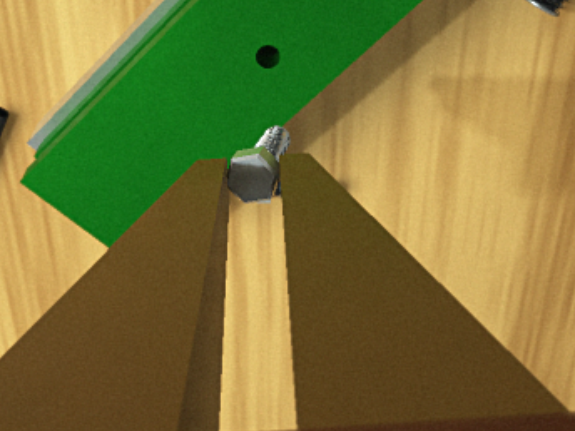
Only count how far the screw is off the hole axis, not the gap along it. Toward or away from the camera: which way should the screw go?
Toward the camera
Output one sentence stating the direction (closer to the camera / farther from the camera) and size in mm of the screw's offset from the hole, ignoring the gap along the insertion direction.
The screw is 4.1 mm farther from the camera.
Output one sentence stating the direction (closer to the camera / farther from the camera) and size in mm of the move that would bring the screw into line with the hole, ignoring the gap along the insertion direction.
Move it 4.1 mm closer to the camera.
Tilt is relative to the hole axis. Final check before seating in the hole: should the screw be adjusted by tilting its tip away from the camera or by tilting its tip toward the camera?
It should be adjusted by tilting its tip 10.3° toward the camera.
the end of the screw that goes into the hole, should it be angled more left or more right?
left
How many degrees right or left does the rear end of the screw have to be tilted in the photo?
12.0° right.
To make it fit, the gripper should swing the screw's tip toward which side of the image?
Left
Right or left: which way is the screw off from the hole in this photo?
It's off to the right.
